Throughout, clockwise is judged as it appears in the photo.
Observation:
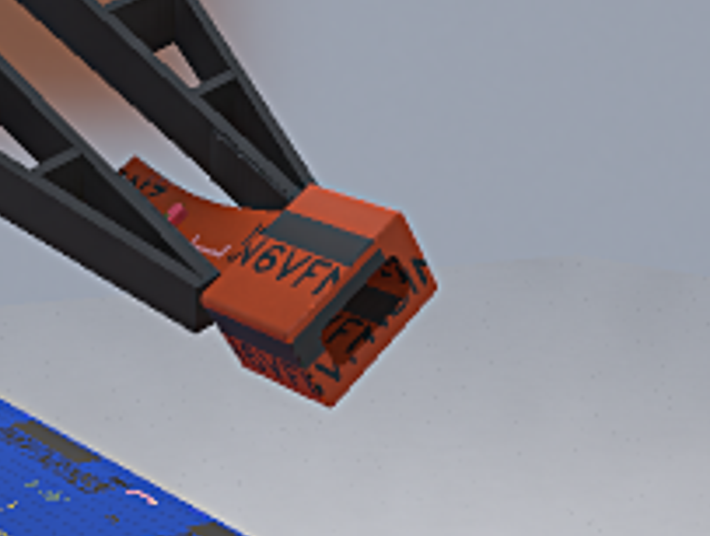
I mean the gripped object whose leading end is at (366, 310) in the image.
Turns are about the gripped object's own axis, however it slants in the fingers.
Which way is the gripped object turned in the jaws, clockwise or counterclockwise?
counterclockwise

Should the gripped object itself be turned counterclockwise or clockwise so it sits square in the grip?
clockwise
